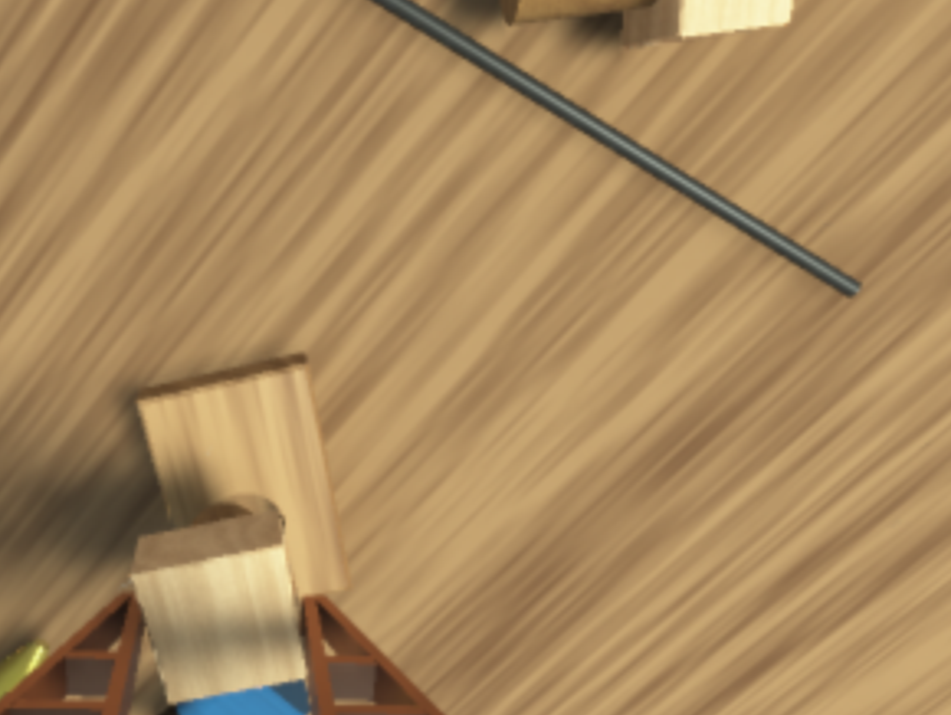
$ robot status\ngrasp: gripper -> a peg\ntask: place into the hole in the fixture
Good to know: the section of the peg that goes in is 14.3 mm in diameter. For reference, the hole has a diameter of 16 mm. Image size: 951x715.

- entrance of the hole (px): [246, 531]
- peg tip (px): [226, 537]
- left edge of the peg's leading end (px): [190, 537]
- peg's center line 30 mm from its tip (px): [224, 605]
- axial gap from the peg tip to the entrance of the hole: 3.5 mm
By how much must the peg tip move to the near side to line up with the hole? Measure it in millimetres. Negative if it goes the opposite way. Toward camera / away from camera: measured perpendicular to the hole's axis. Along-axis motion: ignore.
-0.1
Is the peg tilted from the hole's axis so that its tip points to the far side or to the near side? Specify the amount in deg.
near side, 0.4 deg
